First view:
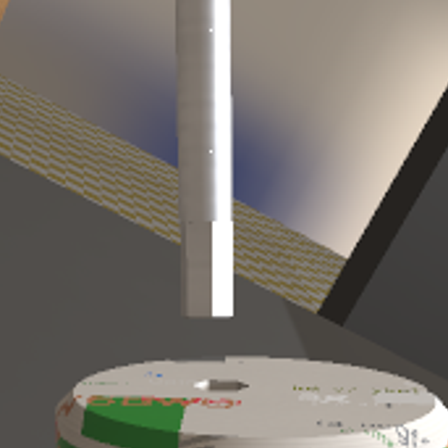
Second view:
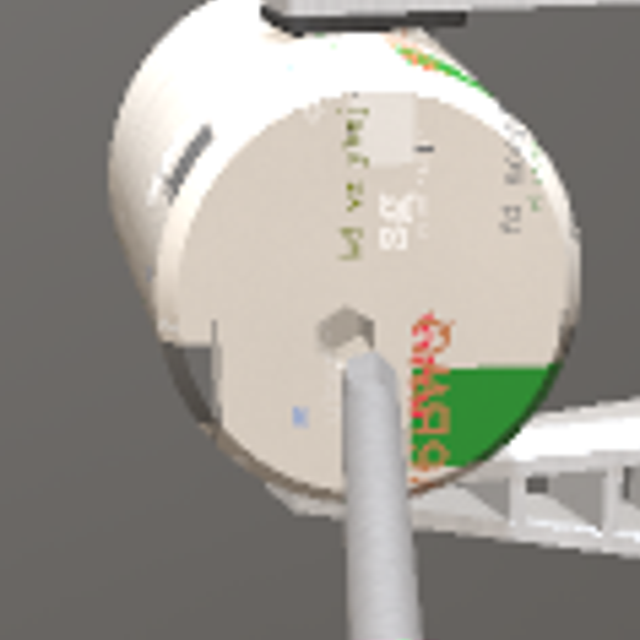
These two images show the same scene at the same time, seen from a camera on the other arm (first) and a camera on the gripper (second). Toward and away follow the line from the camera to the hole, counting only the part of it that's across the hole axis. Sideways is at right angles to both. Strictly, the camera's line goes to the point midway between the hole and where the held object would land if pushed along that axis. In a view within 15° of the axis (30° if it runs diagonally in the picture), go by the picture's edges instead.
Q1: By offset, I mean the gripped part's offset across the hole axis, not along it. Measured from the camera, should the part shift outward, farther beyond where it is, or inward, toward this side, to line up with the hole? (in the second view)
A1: Inward

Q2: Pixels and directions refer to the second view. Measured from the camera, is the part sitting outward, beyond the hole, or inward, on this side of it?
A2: Outward

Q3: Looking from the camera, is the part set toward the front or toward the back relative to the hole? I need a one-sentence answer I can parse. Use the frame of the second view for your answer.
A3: It is set toward the back.

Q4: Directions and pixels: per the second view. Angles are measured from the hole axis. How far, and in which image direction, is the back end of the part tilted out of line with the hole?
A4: 8.5° to the left

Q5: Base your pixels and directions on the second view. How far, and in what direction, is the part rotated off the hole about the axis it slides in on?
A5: 13.3 degrees clockwise

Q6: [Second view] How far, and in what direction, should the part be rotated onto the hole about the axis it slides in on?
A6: 13.3 degrees counterclockwise

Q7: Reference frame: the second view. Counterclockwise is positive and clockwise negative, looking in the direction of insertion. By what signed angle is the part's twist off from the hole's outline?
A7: -13.3°
